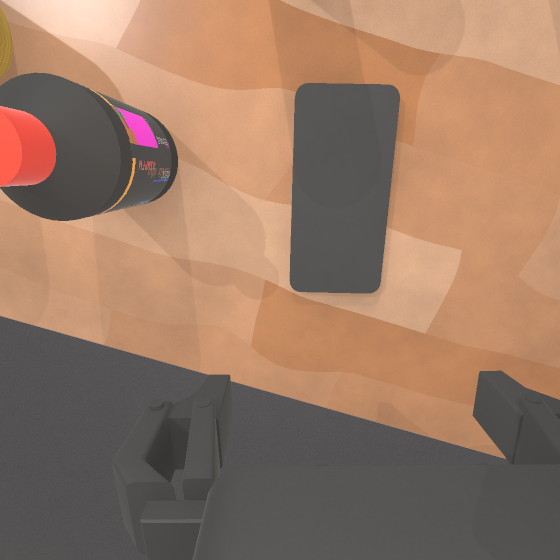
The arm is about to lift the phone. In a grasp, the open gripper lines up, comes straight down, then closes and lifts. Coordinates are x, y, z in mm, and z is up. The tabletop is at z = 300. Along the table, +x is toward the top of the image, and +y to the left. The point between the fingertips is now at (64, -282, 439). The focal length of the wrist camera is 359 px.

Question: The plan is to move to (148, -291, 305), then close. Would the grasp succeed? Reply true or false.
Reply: true

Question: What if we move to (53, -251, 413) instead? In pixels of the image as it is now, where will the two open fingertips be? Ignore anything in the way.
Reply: (175, 382) and (376, 379)

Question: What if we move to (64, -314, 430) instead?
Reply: (313, 384) and (544, 381)

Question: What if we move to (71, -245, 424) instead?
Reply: (148, 359) and (370, 356)

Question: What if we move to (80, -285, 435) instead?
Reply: (241, 354) and (486, 350)

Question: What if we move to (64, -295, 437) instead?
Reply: (266, 394) and (507, 390)

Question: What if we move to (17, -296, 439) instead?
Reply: (270, 493) and (492, 491)

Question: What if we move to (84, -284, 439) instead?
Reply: (236, 351) and (491, 347)
